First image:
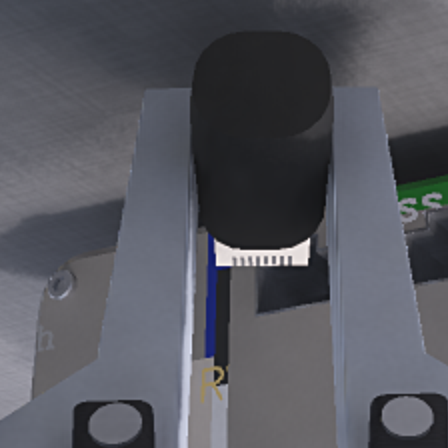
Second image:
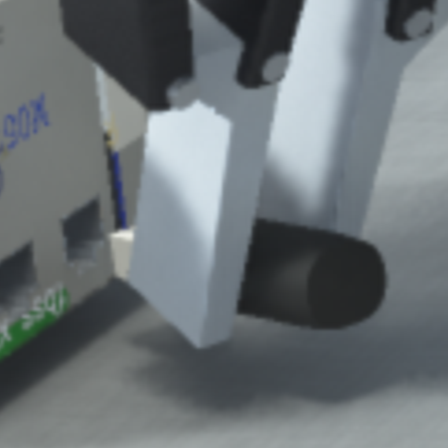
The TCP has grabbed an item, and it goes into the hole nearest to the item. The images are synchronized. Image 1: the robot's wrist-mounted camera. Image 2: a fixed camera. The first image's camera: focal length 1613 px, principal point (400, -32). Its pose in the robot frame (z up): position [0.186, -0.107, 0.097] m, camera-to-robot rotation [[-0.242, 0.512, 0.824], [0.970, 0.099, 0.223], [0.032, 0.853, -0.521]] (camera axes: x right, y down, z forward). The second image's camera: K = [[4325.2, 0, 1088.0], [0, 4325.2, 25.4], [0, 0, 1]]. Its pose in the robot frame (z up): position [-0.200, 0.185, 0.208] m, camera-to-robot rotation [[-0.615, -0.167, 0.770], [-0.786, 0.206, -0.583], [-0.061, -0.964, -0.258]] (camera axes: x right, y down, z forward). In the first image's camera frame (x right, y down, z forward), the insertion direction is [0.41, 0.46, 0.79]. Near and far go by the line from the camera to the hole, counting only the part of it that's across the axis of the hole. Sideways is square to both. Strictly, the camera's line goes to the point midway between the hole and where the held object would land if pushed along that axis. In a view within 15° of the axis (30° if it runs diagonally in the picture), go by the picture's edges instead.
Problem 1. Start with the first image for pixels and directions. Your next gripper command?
Tilt the item's tail end 15 degrees down in the image and 24 degrees away from the camera, pivoting on its tip. Shift the item 2 mm down in the image and 1 mm toward the camera. Then slide it straight in.
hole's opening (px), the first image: (297, 280)
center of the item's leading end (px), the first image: (262, 241)
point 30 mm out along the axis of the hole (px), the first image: (180, 201)
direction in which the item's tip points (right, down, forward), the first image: [-0.07, 0.48, 0.87]
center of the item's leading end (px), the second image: (144, 245)
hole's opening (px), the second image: (82, 231)
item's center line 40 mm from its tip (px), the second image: (308, 277)
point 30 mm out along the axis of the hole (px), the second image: (267, 234)
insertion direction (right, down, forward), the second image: [-0.97, 0.00, 0.24]
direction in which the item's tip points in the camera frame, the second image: [-0.74, -0.08, 0.67]
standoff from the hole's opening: 10 mm
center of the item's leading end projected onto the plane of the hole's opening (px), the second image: (84, 244)
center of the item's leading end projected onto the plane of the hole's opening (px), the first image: (297, 265)
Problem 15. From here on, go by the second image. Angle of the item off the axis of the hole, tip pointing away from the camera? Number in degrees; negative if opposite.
+28
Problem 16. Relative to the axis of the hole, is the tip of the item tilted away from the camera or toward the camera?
away
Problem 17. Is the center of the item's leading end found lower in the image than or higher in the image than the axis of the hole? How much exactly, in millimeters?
lower, 2 mm
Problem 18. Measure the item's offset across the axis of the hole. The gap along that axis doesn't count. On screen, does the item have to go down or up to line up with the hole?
Up
